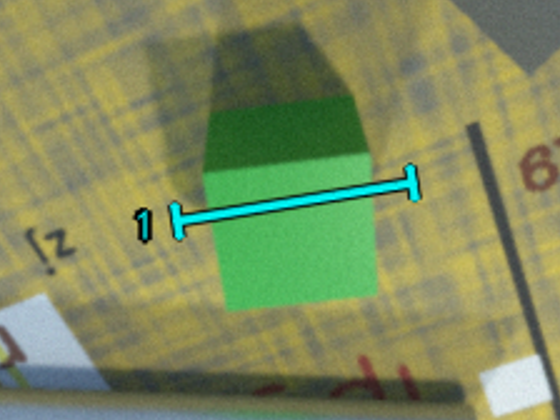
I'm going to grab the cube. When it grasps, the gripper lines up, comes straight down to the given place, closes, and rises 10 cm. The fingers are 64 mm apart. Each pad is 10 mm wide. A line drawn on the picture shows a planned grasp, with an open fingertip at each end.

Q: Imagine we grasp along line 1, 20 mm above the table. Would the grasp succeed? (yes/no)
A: yes
